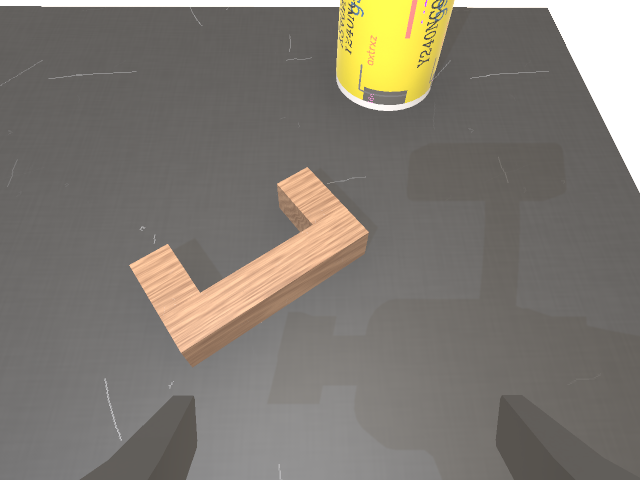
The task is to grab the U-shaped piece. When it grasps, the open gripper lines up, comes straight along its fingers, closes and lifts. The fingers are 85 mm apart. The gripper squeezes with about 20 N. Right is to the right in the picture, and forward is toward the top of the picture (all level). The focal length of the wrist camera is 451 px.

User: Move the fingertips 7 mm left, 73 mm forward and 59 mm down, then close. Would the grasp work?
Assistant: No

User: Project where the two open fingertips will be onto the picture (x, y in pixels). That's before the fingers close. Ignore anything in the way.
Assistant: (231, 281) and (409, 281)

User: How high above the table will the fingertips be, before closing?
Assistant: 12 mm
